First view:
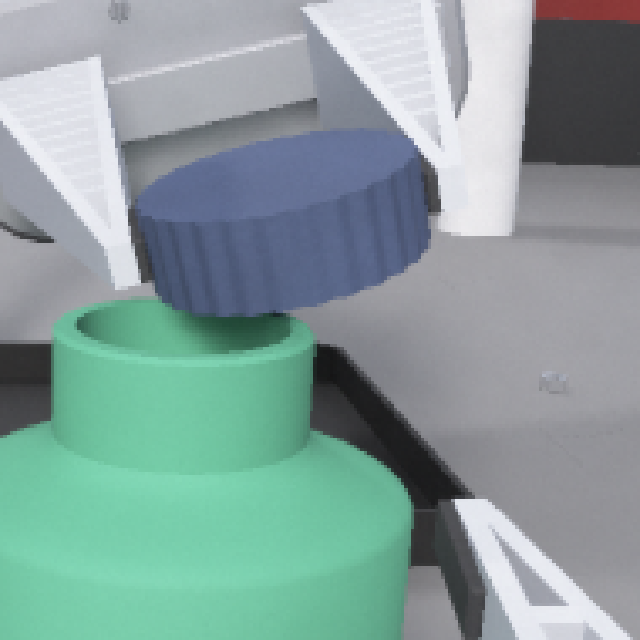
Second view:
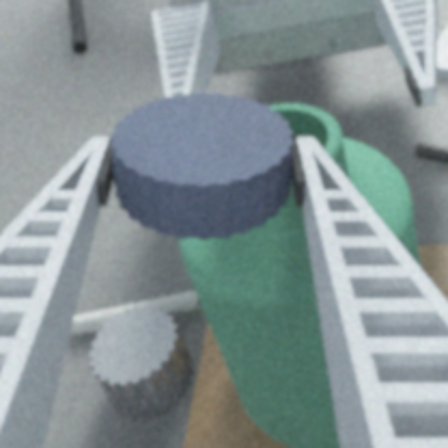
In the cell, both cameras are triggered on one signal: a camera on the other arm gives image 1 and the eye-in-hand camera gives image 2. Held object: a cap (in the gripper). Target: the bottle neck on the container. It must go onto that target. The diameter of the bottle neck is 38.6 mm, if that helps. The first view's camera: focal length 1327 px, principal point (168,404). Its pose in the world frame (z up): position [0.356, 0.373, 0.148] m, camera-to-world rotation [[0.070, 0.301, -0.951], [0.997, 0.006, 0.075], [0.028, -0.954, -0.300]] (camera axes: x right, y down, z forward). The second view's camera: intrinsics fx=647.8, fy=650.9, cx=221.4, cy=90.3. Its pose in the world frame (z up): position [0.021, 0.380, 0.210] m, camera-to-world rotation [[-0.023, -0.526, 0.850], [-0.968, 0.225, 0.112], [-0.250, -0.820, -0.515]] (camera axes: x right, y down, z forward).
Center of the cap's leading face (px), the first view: (290,260)
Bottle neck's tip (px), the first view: (183,325)
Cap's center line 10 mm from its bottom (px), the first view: (279,201)
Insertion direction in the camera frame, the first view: [-0.03, 0.95, 0.30]
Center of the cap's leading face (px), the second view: (203,183)
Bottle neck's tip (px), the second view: (272,142)
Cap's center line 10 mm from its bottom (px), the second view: (202,149)
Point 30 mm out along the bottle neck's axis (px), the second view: (248,51)
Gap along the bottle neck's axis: 6.1 mm
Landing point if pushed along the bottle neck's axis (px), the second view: (209,201)
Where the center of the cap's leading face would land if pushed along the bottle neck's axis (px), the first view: (288,298)

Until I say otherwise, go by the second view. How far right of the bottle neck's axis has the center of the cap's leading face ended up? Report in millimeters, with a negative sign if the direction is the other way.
-20.9

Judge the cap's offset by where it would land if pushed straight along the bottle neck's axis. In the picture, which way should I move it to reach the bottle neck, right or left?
right

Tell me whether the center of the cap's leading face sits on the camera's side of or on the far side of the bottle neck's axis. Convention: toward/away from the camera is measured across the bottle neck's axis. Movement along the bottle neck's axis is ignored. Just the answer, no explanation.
Camera's side

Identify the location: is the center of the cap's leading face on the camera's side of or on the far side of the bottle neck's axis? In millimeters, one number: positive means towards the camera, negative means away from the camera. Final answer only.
16.0

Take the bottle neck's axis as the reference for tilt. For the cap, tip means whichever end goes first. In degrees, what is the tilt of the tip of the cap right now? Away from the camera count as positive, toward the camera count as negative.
-4°

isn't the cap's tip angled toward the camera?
yes
